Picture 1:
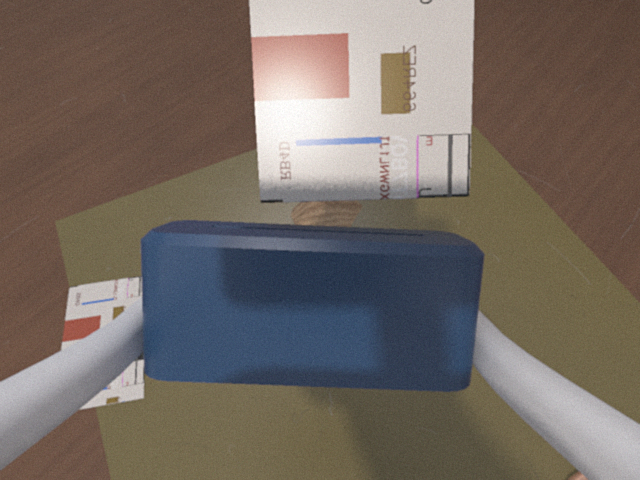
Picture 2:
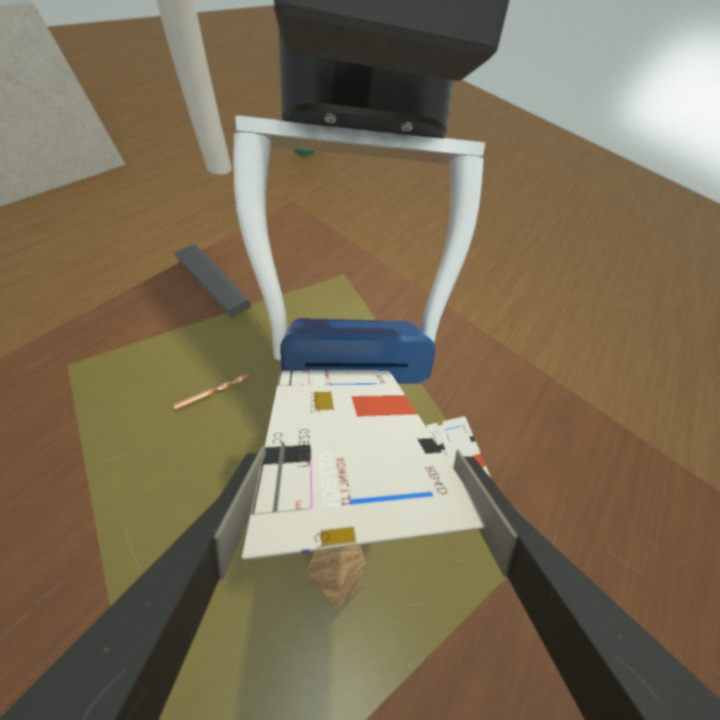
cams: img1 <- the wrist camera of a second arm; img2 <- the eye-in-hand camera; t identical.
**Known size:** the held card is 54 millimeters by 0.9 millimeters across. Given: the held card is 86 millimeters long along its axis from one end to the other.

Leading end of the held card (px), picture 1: [364, 199]
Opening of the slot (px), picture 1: [318, 230]
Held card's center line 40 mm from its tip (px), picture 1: [361, 36]
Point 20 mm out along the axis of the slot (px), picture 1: [321, 153]
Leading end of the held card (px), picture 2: [336, 371]
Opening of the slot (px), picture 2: [357, 365]
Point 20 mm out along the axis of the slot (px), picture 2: [361, 382]
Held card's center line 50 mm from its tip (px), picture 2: [351, 434]
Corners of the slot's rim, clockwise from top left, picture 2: [305, 362], [408, 363], [407, 367], [305, 366]
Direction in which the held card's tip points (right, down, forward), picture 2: [-0.18, -0.39, 0.91]
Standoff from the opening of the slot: 8.7 mm
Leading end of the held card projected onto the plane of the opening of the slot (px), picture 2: [336, 364]
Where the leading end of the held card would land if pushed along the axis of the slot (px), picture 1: [362, 232]
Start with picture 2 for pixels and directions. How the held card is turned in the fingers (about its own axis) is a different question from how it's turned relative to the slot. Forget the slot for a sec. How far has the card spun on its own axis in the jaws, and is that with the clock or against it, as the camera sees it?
2 degrees with the clock
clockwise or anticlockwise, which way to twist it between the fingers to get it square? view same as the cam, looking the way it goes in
anticlockwise
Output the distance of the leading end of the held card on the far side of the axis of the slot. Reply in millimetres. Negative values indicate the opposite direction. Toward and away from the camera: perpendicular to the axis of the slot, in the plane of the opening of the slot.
-2.3
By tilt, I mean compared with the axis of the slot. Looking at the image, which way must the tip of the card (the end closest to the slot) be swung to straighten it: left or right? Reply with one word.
right
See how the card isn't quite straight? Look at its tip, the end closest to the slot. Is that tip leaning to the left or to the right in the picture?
Left
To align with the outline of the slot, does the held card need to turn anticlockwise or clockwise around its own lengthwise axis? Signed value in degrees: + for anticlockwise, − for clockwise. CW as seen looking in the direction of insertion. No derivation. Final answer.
2
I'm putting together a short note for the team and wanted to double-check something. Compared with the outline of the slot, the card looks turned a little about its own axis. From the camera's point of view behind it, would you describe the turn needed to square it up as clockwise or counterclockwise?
Counterclockwise
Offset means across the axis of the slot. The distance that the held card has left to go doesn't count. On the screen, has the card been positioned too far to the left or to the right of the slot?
It has been positioned too far to the left.
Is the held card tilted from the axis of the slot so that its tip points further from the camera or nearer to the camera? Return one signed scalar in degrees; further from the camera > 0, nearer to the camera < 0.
-1
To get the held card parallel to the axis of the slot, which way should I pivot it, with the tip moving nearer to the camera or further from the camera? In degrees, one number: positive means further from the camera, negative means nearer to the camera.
1
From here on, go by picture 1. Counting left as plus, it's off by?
-11.5 mm
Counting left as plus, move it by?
11.5 mm
